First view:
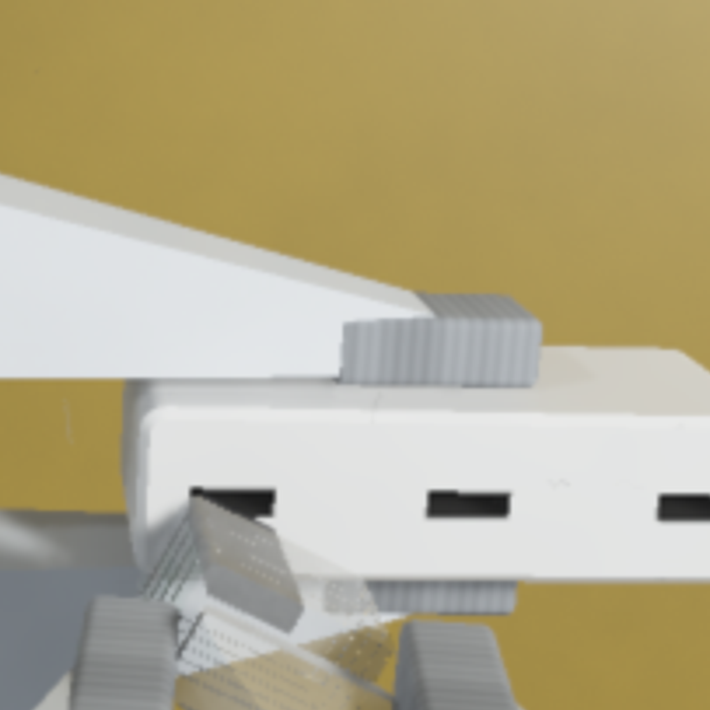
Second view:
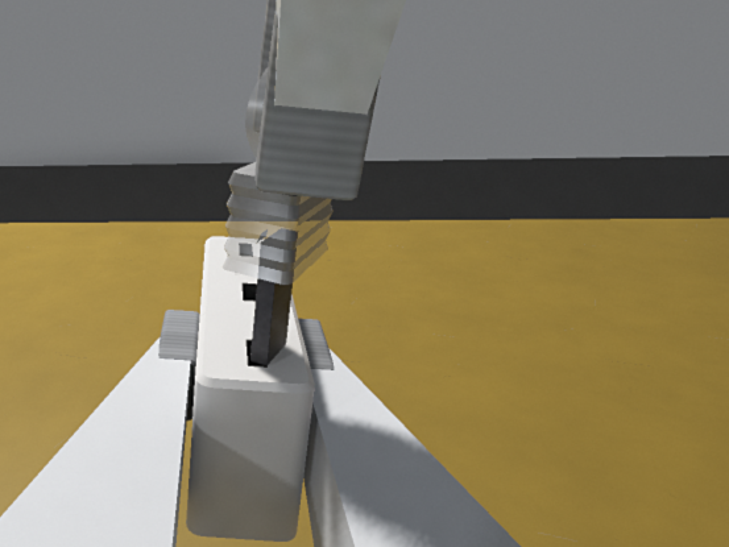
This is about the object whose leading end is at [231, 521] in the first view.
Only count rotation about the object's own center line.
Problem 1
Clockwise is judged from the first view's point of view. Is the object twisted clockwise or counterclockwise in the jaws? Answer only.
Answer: clockwise
